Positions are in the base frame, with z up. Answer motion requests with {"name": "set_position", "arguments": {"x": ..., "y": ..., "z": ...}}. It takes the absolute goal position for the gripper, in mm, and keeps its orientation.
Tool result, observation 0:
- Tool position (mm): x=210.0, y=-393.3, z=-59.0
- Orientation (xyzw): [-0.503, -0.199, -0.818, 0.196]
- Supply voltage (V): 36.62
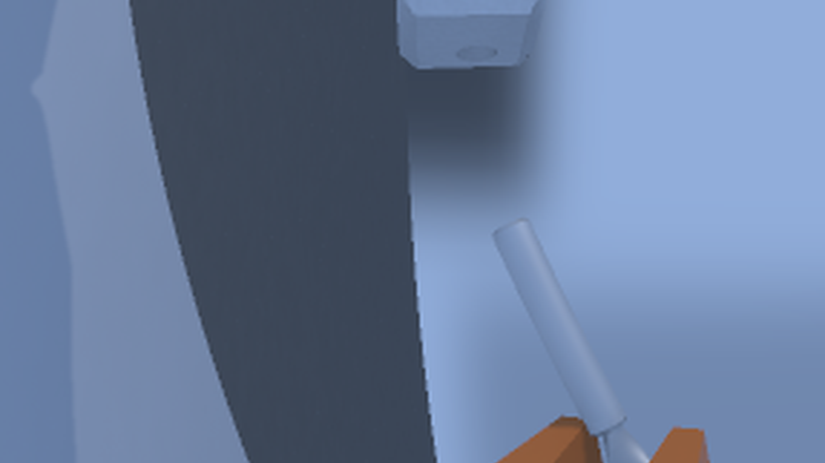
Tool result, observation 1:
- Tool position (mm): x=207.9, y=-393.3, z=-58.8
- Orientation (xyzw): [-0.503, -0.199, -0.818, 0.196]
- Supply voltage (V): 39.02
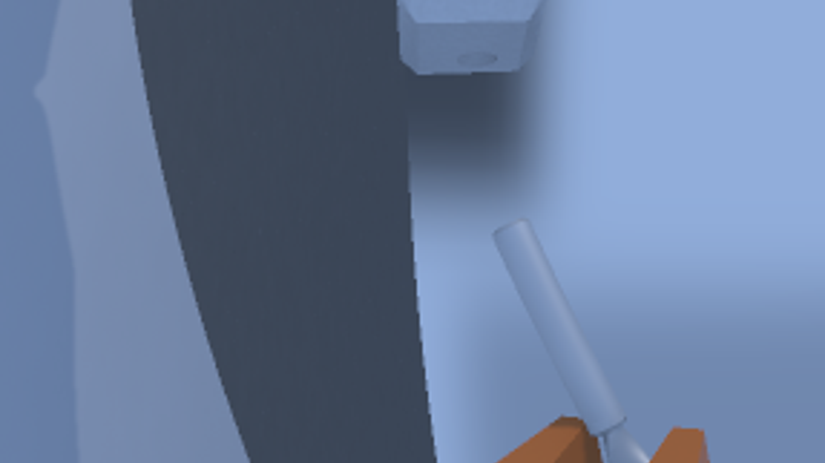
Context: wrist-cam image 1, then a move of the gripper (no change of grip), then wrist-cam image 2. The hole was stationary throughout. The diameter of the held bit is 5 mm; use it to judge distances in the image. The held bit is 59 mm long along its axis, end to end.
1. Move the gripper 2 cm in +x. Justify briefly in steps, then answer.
Now at x=207.9, y=-393.3, z=-58.8
Move by x=20.0, y=0.0, z=0.0
x: 207.9 + 20.0 = 227.9
y: -393.3 + 0.0 = -393.3
z: -58.8 + 0.0 = -58.8
Final answer: {"name": "set_position", "arguments": {"x": 227.9, "y": -393.3, "z": -58.8}}
